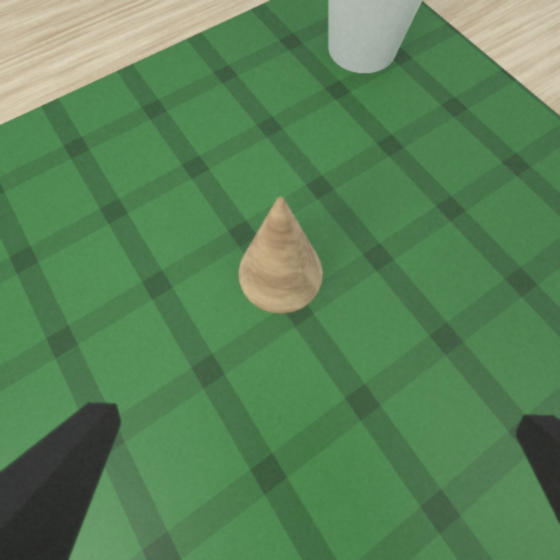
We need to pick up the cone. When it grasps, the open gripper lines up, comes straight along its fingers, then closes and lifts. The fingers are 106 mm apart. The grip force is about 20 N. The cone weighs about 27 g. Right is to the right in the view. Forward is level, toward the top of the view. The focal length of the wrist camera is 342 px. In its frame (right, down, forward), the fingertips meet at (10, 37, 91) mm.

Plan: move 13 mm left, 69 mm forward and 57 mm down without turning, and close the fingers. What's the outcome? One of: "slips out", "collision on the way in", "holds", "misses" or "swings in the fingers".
holds

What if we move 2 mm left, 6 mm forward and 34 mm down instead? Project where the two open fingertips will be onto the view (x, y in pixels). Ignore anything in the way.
(157, 391) and (447, 399)

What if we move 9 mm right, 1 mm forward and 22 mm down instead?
(177, 404) and (501, 413)

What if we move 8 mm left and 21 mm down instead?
(122, 409) and (451, 418)

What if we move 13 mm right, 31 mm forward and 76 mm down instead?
(221, 340) and (431, 346)

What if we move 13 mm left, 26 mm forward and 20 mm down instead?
(118, 329) and (425, 337)

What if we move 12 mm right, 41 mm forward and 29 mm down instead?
(198, 295) and (476, 302)

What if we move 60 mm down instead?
(180, 406) and (427, 413)
